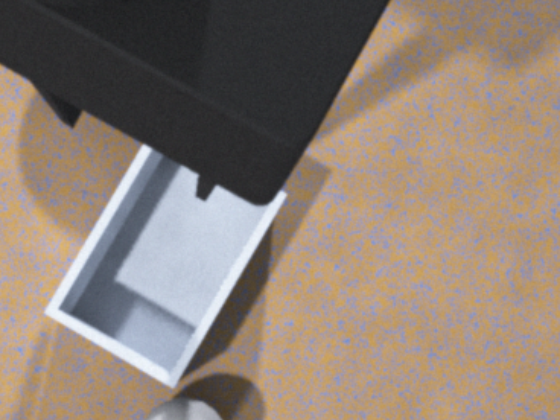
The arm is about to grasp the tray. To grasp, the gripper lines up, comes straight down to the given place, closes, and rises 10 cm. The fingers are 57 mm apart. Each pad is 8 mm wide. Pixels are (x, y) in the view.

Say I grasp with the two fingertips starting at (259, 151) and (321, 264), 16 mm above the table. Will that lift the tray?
No.
